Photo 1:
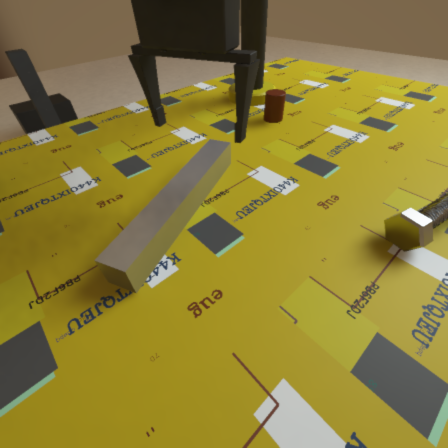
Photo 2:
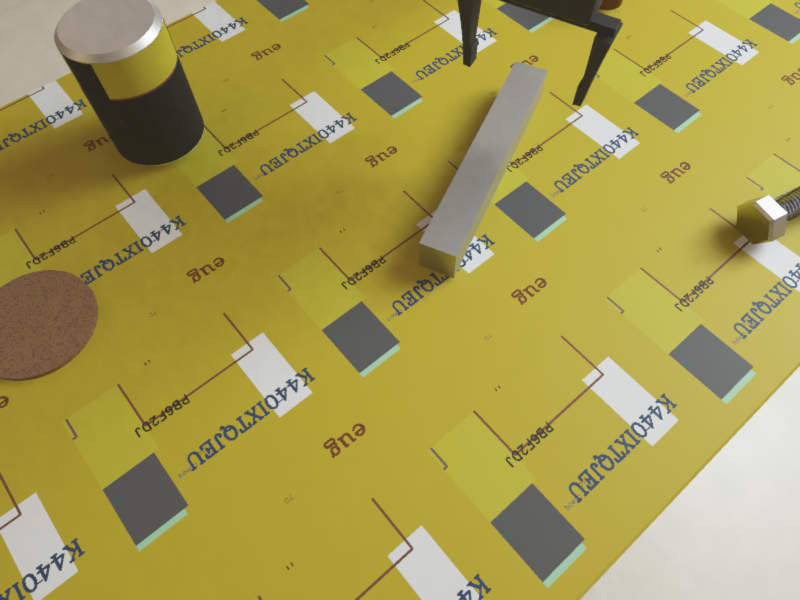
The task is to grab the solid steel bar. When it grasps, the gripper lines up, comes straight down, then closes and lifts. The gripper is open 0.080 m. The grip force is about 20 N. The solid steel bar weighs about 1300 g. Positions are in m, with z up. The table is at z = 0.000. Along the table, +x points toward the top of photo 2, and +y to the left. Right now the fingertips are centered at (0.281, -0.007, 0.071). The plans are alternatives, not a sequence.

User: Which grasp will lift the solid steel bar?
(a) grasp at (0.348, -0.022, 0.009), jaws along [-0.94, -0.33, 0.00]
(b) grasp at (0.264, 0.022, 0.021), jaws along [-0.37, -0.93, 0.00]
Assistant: (b)

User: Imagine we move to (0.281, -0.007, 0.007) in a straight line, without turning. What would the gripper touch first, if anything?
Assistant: Nothing
